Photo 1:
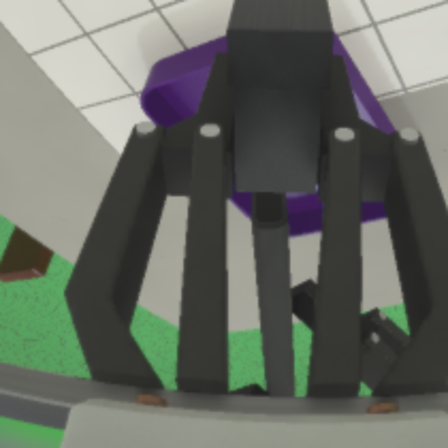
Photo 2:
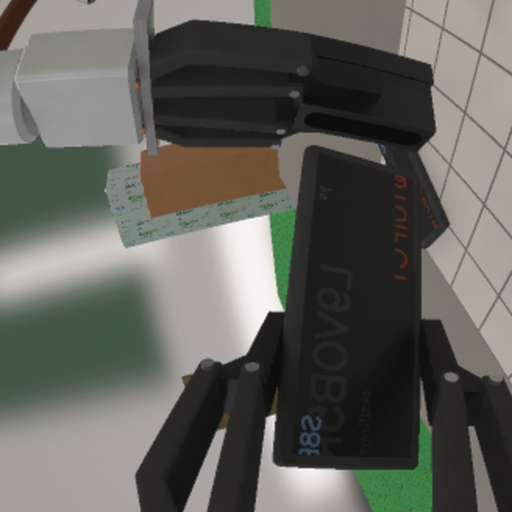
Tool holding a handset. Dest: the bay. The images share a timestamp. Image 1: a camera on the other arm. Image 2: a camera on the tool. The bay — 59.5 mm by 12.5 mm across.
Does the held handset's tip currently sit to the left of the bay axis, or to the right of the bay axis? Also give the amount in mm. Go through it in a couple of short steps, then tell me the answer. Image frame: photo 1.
Tip at (267, 171), bay at (277, 125)
Gap along the axis ≈ 17.8 mm
Pushed straight in, it lands at (268, 124)
Its miss has a component of 9.0 px left
Scale that way ≈ 3.29 px/mm
Offset = 9.0 / 3.29 = 2.7 mm
Answer: left, 2.7 mm
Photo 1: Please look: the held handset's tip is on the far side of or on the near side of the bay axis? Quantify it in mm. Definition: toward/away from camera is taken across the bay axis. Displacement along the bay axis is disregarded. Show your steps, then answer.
Photo 1: tip at (267, 171), bay at (277, 125)
Photo 2: tip at (363, 163), bay at (364, 129)
Let g be the gap along the axis, d the offset away from photo 1's camera, and s the offset to the right in photo 1
s ≈ -2.7 mm
In photo 1 it looks 15.2 mm out along the axis: 0.85 g - 0.53 d = 15.2
In photo 2 it looks -1.0 mm across the axis (right is positive): 0.93 d + 0.38 s = -1.0
Solving: g = 17.9 mm, d = 0.0 mm
Answer: 0.0 mm
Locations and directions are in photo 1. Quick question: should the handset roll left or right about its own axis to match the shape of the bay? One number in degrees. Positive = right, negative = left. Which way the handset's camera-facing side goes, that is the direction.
-3
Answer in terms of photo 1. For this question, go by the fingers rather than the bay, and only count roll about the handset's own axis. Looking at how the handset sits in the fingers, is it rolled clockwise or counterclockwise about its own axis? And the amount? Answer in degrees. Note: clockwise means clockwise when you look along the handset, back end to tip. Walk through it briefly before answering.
Across its tip, its midline runs from (255, 172) to (279, 171)
Square in the fingers, that would run from (256, 170) to (278, 173)
So it's rolled about 22° clockwise
Answer: clockwise, 22 degrees
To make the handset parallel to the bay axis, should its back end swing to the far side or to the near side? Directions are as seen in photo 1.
far side
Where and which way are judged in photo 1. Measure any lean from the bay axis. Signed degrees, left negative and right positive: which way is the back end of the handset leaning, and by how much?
+4°
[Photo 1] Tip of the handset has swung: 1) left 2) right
1
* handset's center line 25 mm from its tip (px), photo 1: (271, 233)
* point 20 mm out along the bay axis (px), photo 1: (276, 177)
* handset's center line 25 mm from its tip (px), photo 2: (361, 209)
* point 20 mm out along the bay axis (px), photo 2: (365, 165)
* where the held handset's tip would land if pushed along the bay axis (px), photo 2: (362, 132)
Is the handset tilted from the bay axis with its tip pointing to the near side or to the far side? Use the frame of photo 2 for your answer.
far side
